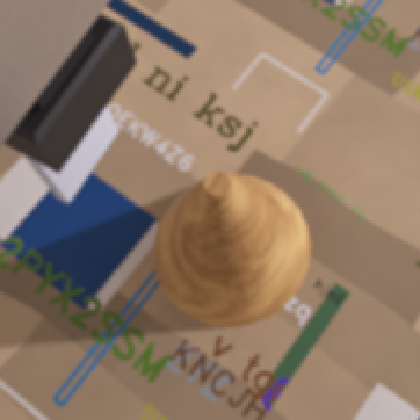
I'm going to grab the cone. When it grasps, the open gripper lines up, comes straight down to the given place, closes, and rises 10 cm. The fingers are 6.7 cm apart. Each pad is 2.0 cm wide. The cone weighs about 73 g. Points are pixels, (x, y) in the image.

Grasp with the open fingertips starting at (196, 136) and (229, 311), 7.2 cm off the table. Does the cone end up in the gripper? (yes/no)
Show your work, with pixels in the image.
Way in: clear.
The fingers overlap it by 1.1 cm from their tips.
Width at the pads: 1.6 cm
Once gripped, the pads press on it about 20° from head-on.
Weight: about 73 g
Center of mass: (228, 232), 0.2 cm horizontally from the middle of where it's gripped
The pads can hold that.
Answer: yes
